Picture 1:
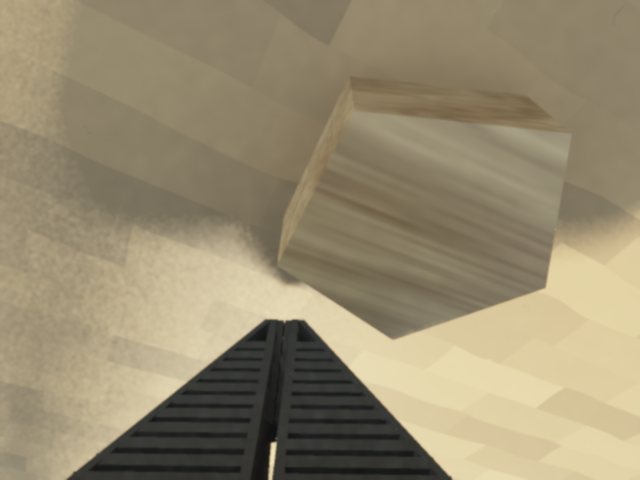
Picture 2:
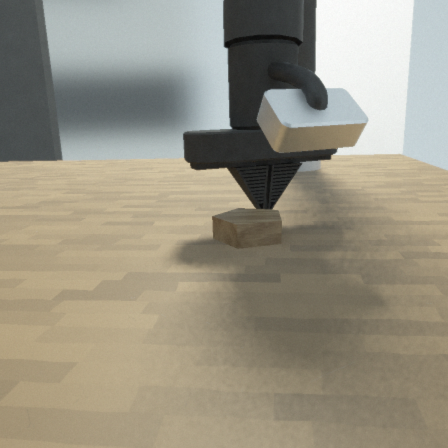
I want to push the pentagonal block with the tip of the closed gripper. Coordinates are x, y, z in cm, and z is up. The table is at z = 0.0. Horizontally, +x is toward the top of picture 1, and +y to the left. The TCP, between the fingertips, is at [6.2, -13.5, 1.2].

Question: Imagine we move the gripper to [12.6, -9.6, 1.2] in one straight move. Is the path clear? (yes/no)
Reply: yes

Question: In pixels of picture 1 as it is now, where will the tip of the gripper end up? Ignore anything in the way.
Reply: [37, 83]

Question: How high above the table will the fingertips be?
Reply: 1.2 cm
